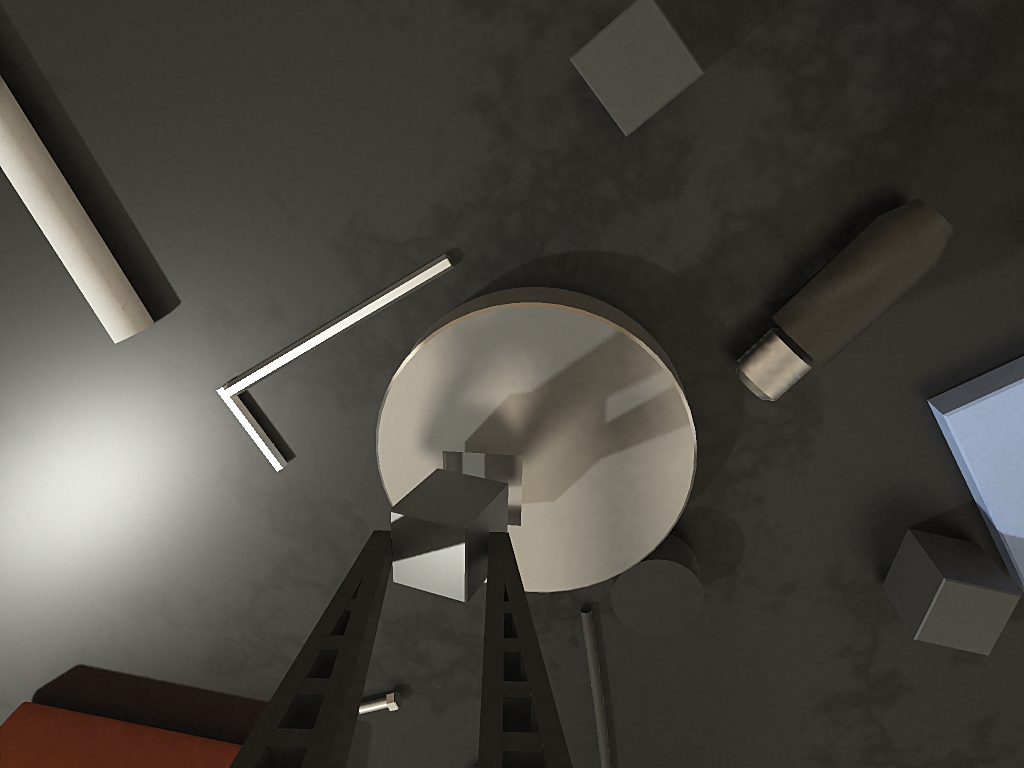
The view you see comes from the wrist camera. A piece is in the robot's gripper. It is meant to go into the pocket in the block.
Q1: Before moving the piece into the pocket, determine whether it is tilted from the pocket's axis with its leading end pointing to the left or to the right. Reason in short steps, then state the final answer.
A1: Leading end at (472, 509)
20 mm back along its center line: (430, 553)
If it were straight, that would be at (459, 559)
The difference has a component of 29.0 px to the left
At about 4.93 px/mm, that's 29.0 / 4.93 = 5.9 mm
Its tail end leans asin(5.9 / 20) = 17° that way, so its leading end points to the right
Answer: Right
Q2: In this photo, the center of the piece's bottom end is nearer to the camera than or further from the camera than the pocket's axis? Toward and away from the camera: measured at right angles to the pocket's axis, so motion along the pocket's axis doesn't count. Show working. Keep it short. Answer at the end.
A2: Leading end at (472, 509), pocket at (482, 489)
Gap along the axis ≈ 8.6 mm
Pushed straight in, it lands at (478, 490)
Its miss has a component of 2.9 px further from the camera
Scale that way ≈ 3.7 px/mm
Offset = 2.9 / 3.7 = 0.8 mm
Answer: Further
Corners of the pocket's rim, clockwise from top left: (442, 450), (522, 455), (520, 525), (443, 520)
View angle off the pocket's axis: 30°
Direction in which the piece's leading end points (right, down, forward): [0.39, -0.32, 0.86]
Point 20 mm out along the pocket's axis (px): (470, 534)
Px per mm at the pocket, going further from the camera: 3.7
